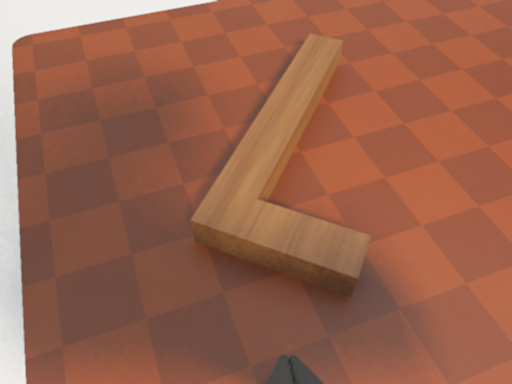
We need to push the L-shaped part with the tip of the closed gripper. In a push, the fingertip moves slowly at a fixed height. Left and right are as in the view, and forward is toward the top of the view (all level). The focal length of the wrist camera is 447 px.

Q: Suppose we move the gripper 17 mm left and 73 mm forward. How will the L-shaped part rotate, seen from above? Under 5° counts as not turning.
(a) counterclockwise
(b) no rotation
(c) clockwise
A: c
